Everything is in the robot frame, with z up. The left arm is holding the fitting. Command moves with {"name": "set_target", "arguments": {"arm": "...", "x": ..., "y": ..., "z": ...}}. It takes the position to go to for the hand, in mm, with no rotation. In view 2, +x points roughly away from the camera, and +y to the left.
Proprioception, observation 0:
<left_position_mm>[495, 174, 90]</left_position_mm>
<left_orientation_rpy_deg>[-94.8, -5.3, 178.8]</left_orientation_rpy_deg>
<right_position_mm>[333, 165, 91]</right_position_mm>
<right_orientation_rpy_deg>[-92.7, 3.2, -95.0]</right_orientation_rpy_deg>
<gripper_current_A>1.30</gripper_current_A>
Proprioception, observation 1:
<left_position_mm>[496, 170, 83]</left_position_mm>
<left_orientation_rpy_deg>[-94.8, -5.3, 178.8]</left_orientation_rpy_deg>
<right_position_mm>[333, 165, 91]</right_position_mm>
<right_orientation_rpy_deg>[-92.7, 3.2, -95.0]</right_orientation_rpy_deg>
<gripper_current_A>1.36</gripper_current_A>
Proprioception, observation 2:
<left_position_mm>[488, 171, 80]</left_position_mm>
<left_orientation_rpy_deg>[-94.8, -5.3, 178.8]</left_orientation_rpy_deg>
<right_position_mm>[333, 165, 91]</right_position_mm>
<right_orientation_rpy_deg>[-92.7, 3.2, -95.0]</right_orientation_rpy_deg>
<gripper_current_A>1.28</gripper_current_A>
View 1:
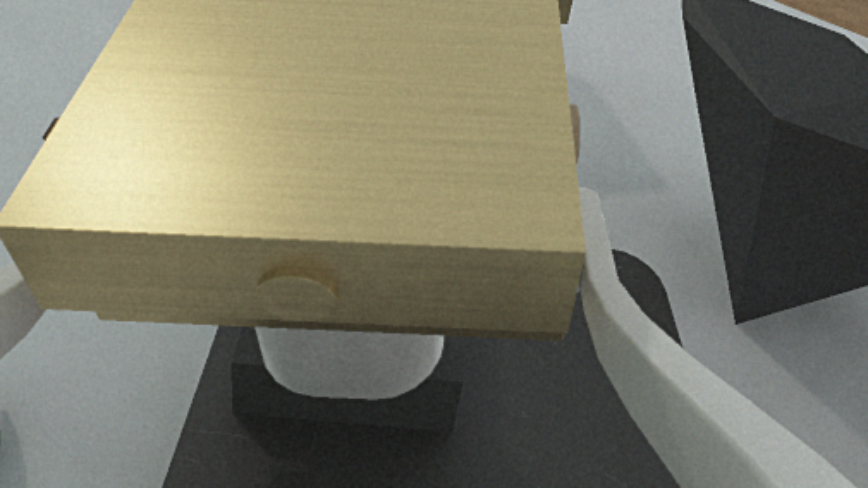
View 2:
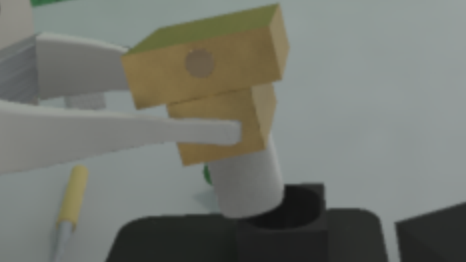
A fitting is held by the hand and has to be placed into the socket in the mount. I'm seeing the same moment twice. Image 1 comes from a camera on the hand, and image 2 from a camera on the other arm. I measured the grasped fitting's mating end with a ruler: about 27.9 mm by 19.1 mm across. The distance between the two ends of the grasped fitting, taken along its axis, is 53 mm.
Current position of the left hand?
[488, 171, 80]
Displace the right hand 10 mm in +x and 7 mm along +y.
{"name": "set_target", "arguments": {"arm": "right", "x": 343, "y": 172, "z": 91}}
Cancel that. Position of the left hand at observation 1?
[496, 170, 83]
